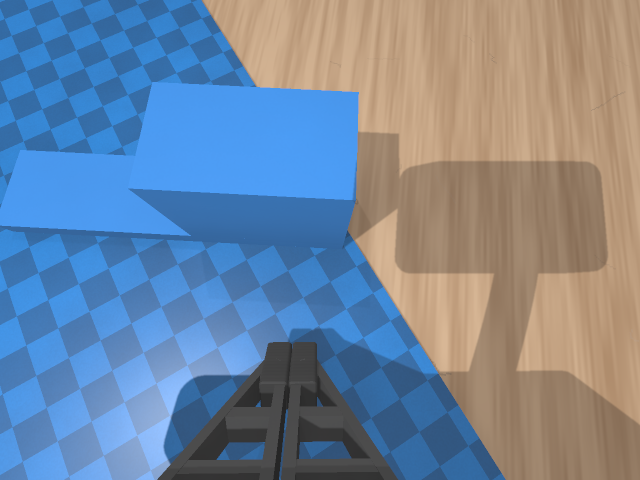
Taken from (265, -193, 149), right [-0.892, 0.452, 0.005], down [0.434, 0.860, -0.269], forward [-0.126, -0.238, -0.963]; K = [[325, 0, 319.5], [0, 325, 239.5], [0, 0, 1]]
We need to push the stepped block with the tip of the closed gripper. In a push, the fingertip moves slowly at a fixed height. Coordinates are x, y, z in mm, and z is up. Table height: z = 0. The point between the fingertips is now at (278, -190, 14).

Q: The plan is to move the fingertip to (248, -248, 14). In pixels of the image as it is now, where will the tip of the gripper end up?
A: (297, 198)

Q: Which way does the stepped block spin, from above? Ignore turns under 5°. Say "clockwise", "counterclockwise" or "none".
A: counterclockwise
